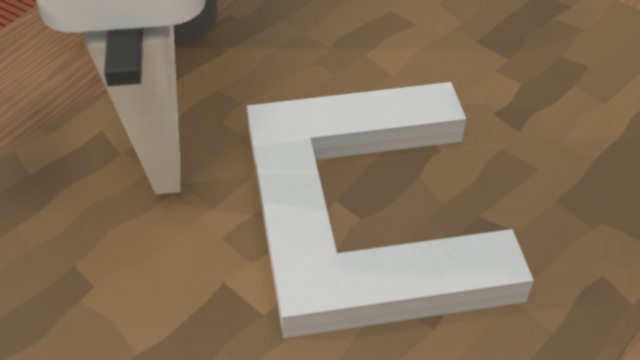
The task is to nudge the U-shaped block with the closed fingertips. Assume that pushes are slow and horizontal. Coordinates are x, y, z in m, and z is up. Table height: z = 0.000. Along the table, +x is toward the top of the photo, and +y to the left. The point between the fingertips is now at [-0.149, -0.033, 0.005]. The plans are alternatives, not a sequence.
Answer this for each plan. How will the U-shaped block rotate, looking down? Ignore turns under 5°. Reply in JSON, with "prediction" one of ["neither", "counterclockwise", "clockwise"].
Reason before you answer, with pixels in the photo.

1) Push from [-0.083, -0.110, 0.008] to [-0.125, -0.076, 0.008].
Center of mass: [355, 199]
Path: [356, 71] to [276, 137]
Looking along the push, its line passes 0.046 m right of the center of mass.
Pushing on the right turns it counterclockwise.
Answer: {"prediction": "counterclockwise"}

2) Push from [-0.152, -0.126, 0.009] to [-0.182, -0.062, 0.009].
Center of mass: [355, 199]
Path: [401, 182] to [234, 243]
Looking along the push, its line passes 0.002 m left of the center of mass.
That leaves almost no lever to turn it.
Answer: {"prediction": "neither"}

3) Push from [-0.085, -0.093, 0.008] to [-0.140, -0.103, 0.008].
Center of mass: [355, 199]
Path: [318, 74] to [341, 164]
Looking along the push, its line passes 0.002 m right of the center of mass.
That leaves almost no lever to turn it.
Answer: {"prediction": "neither"}
